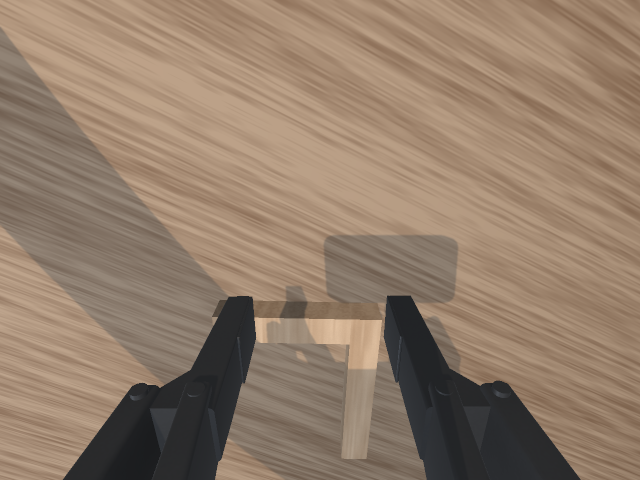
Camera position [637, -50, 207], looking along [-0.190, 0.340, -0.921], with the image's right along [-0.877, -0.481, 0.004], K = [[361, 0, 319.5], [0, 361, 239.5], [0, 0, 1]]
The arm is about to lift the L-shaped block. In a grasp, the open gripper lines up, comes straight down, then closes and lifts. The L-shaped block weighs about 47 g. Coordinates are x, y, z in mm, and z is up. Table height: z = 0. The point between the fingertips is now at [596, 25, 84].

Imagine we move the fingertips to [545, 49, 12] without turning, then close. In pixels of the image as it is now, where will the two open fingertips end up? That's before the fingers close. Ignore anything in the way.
[329, 310] and [411, 310]

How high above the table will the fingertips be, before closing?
12 mm

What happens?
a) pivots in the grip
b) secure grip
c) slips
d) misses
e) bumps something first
e
